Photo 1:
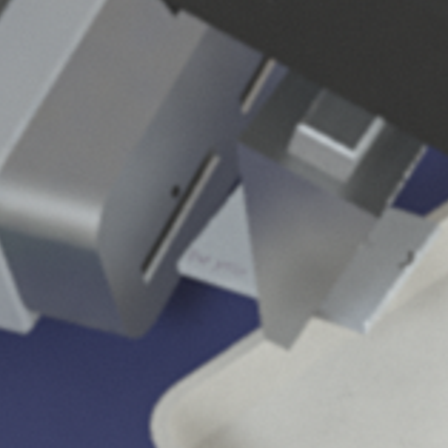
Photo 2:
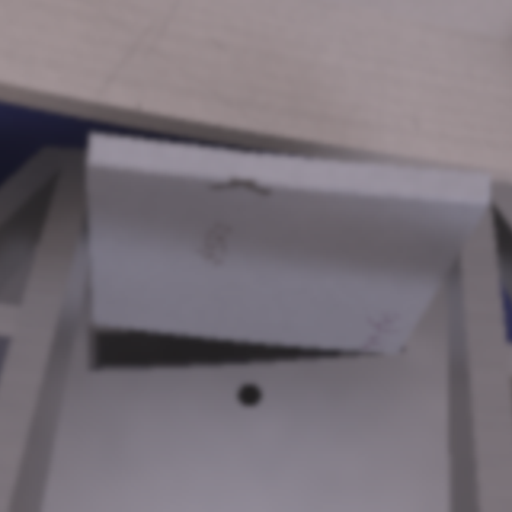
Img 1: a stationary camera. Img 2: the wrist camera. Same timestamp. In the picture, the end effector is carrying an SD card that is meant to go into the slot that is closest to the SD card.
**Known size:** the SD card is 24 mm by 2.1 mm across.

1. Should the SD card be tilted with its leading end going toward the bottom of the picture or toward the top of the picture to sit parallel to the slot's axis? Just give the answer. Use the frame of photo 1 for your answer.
down
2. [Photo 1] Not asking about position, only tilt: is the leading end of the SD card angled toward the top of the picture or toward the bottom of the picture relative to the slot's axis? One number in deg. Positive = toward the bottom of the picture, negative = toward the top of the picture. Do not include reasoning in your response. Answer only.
-4
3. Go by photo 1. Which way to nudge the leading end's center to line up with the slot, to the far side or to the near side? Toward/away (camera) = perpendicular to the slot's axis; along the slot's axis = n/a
far side
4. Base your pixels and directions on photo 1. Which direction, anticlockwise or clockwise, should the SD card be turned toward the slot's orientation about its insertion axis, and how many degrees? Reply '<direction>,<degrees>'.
anticlockwise,9
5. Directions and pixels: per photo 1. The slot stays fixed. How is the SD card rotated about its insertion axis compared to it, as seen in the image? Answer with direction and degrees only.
clockwise 9 degrees
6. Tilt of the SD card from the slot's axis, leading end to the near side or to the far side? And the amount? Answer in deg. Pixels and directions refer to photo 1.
1 degree to the far side
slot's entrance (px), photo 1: (180, 211)
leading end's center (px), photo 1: (217, 217)
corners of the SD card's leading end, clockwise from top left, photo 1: (256, 163), (257, 173), (178, 271), (176, 261)
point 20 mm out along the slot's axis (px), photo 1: (299, 240)
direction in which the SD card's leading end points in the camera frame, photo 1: [-0.93, -0.29, 0.23]
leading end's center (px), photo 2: (247, 329)
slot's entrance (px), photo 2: (245, 340)
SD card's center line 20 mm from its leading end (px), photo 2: (271, 242)
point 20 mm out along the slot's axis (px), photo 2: (249, 266)
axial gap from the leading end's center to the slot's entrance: 6.5 mm
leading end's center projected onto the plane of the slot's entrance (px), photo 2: (246, 350)
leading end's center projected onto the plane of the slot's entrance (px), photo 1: (179, 207)
